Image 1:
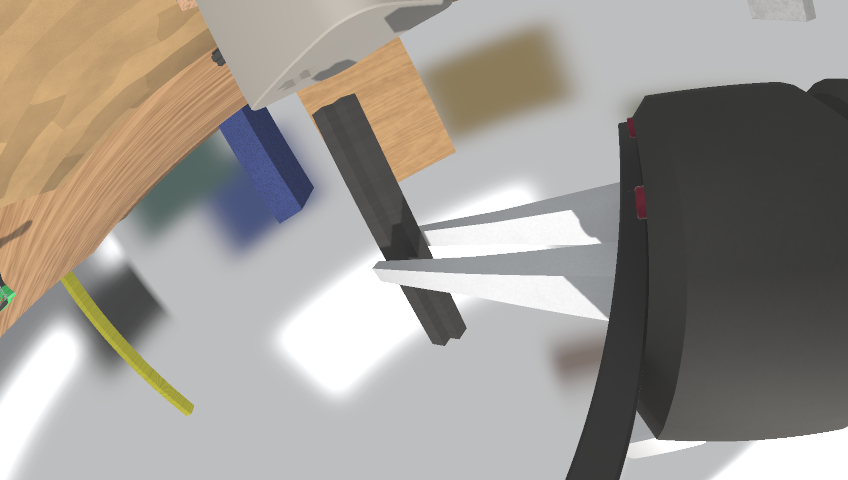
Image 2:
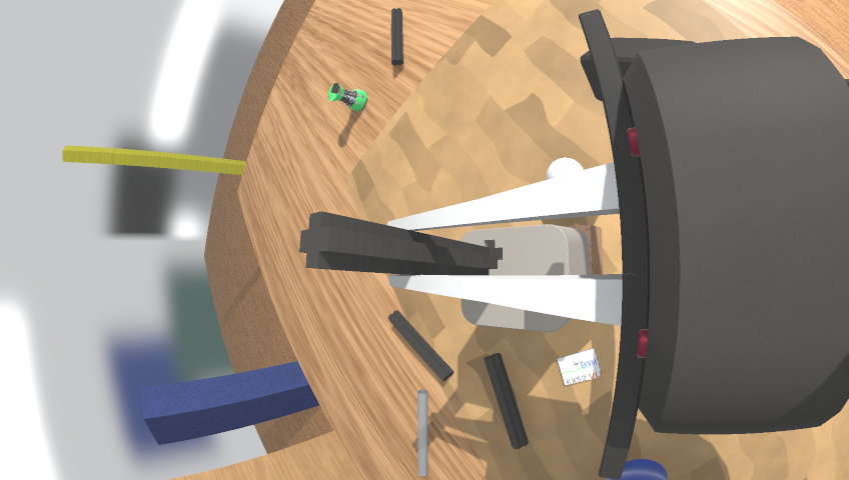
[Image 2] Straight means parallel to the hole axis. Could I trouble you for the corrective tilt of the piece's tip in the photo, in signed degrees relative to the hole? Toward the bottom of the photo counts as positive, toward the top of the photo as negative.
-6°
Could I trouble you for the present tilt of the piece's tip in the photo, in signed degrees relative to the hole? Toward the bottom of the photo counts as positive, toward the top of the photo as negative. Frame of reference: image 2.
+6°
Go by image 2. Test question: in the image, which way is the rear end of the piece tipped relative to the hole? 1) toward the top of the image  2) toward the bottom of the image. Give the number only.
1
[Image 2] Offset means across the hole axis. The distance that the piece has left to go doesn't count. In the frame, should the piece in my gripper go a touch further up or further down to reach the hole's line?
up
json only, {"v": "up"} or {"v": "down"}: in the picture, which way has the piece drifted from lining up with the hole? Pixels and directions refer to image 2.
{"v": "down"}
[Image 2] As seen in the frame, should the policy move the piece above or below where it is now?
Above
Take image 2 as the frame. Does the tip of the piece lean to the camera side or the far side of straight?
It leans to the far side, by 2°.
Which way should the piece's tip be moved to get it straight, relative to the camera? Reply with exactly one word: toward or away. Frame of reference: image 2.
toward
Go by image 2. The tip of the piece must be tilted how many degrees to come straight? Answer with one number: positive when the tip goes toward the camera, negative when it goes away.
+2°
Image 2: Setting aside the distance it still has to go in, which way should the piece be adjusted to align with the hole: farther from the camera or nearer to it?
Farther
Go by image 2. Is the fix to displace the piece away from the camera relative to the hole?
Yes
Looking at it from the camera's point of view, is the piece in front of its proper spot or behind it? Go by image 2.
front
